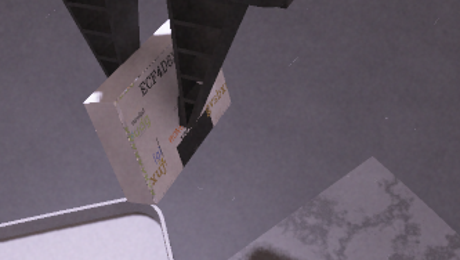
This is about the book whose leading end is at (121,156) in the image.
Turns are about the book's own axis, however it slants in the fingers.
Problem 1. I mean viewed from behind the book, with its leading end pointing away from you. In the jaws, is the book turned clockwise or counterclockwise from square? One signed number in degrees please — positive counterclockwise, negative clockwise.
-15
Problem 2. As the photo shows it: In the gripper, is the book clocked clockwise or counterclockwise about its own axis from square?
counterclockwise
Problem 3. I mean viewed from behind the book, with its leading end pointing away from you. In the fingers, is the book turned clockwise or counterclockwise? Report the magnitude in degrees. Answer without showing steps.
clockwise, 15°
